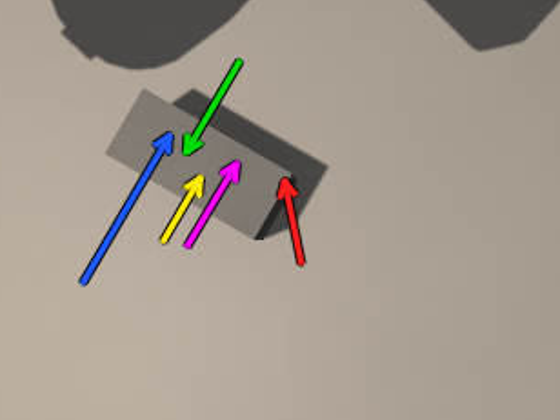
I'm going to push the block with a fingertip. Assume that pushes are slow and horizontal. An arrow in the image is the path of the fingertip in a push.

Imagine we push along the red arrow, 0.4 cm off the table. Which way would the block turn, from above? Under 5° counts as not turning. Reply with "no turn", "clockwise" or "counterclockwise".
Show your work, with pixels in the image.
The push goes from (301, 262) to (284, 181).
In the image, it goes mostly up.
The center of mass is at (207, 168). Projected to the push's height, it's at (213, 171).
The push's line passes right of the center of mass.
Pushing up, right of the center of mass, turns it counterclockwise.
Answer: counterclockwise
